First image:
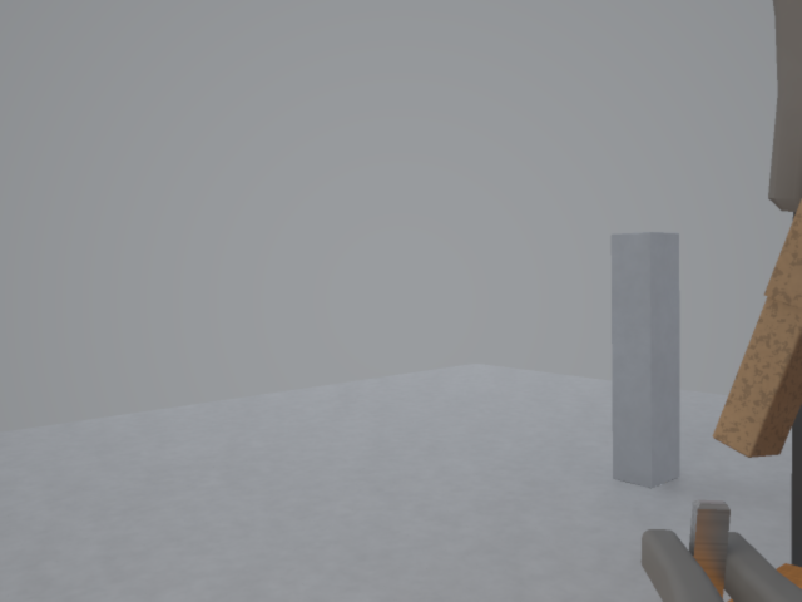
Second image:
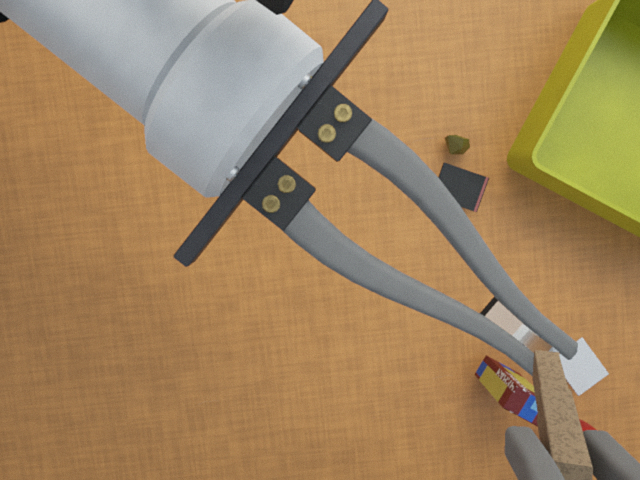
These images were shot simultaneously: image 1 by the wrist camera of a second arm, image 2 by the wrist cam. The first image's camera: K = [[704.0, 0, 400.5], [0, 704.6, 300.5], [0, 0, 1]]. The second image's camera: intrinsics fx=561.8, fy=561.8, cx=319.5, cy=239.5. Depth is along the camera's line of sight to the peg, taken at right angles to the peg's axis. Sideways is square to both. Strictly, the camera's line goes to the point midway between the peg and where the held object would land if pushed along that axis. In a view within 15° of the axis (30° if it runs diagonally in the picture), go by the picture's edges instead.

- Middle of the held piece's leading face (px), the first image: (745, 446)
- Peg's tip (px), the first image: (711, 502)
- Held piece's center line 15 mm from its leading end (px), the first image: (780, 360)
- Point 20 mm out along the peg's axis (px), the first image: (721, 389)
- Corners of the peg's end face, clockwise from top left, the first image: (698, 499), (722, 500), (725, 504), (700, 503)
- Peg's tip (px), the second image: (550, 356)
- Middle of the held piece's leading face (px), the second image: (545, 365)
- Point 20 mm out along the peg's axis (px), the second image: (571, 372)
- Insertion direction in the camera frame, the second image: [0.11, -0.03, 0.99]
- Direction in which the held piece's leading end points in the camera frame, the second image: [0.28, -0.23, 0.93]
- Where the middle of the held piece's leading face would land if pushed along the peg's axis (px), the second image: (534, 356)
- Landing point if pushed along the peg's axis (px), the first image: (739, 513)

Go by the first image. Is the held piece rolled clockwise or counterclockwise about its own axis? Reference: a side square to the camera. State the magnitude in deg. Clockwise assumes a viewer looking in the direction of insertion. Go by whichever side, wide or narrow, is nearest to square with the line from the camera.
25° clockwise

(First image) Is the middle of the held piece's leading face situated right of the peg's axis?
Yes

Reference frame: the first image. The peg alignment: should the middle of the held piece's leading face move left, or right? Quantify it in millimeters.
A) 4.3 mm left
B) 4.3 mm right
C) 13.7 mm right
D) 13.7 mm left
A

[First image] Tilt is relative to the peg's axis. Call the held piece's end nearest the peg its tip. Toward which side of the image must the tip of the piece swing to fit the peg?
Right

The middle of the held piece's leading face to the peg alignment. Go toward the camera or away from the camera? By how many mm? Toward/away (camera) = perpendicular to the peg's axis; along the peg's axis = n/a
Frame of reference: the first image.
2.2 mm away

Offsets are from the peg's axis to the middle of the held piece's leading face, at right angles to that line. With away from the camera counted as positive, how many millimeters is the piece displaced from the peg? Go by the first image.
-2.2 mm

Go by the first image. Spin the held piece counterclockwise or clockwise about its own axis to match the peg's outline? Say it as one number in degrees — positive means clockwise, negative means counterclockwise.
+38

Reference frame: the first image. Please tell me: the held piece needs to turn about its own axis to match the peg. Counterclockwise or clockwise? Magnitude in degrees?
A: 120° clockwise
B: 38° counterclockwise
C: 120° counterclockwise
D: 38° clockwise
D
